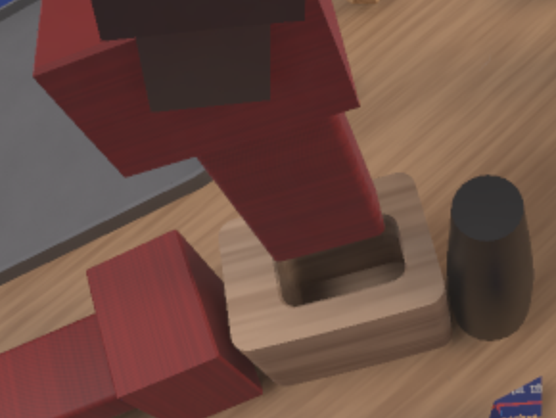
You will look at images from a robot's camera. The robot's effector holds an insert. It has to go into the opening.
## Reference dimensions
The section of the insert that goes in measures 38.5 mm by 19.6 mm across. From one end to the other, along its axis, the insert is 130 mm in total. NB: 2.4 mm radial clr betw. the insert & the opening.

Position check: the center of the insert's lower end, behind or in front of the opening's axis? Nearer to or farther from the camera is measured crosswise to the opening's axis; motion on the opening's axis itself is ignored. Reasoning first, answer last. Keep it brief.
Lower end at (325, 224), opening at (338, 260)
Gap along the axis ≈ 11.9 mm
Pushed straight in, it lands at (332, 239)
Its miss has a component of 21.4 px away from the viewer
Scale that way ≈ 2.58 px/mm
Offset = 21.4 / 2.58 = 8.3 mm
So: Behind
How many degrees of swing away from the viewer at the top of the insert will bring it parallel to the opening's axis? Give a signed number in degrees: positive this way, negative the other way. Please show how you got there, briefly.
If it were straight, the insert would be seen about 29° from end-on
It's seen about 30° from end-on
Its top leans 30 - 29 = 1° away from the viewer, so its lower end points toward the viewer
So: -1
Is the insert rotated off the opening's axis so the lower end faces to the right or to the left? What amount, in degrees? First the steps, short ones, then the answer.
Lower end at (325, 224)
50 mm back along its center line: (280, 145)
If it were straight, that would be at (286, 145)
The difference has a component of 5.2 px to the left
At about 3.61 px/mm, that's 5.2 / 3.61 = 1.4 mm
Its top leans asin(1.4 / 50) = 2° that way, so its lower end points to the right
So: Right, 2 degrees
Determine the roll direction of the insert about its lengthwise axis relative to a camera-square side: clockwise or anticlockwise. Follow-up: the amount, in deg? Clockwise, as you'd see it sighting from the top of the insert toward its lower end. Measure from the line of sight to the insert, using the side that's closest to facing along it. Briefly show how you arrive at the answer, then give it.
Across its lower end, its midline runs from (274, 238) to (377, 210)
Square to the camera, that would run from (278, 251) to (372, 197)
So it's rolled about 16° clockwise
So: Clockwise, 16 degrees
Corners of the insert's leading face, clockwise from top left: (271, 216), (372, 188), (382, 232), (277, 261)
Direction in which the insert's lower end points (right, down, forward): [0.37, 0.54, 0.76]
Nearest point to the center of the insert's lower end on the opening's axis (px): (331, 246)
